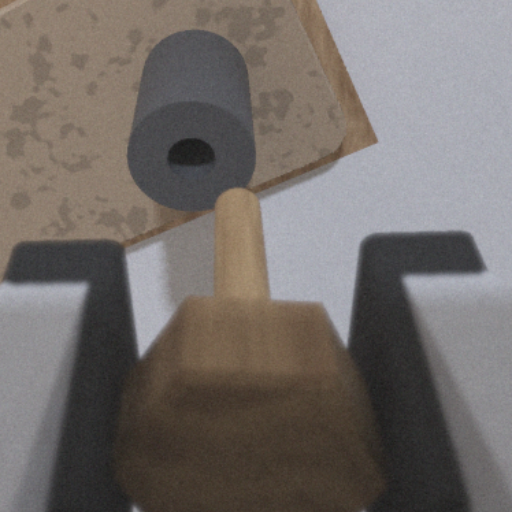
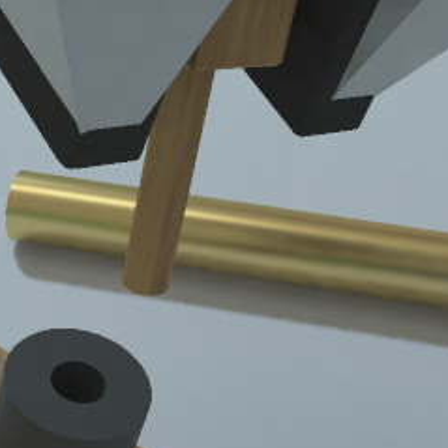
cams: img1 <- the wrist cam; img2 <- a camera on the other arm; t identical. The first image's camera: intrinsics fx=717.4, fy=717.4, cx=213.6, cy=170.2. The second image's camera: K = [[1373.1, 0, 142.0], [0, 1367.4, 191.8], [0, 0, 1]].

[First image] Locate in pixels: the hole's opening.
(191, 159)
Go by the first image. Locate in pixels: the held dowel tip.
(237, 208)
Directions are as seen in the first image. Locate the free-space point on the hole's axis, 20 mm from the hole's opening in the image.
(185, 278)
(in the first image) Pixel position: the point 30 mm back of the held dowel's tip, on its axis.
(248, 440)
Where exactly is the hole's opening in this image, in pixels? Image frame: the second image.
(78, 382)
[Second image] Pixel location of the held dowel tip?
(145, 282)
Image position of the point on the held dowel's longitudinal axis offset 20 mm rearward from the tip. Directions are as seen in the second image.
(184, 89)
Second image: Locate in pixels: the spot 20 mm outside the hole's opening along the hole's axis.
(128, 223)
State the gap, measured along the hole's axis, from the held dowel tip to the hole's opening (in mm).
11.1 mm
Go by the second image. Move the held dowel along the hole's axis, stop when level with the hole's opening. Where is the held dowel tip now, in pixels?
(117, 364)
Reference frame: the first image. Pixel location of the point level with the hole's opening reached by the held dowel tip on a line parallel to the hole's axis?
(234, 150)
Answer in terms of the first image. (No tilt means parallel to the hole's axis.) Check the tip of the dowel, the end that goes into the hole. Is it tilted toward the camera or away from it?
Away from it
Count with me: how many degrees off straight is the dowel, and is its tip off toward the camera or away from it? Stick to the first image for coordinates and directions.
9 degrees, away from the camera.
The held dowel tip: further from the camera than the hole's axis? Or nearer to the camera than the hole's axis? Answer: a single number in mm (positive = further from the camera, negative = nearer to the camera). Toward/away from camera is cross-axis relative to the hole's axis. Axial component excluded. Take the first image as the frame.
-1.1
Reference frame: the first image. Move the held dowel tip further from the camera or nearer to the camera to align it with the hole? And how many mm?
further, 1.1 mm
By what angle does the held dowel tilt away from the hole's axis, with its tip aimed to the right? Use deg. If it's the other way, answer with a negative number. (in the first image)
1
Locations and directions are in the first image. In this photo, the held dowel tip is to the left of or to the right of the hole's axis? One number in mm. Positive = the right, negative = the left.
4.8
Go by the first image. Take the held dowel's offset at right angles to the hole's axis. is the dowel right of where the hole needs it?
yes
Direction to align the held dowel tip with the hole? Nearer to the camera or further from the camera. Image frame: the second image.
nearer
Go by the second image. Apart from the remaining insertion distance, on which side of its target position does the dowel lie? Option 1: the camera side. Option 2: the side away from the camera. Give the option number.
2
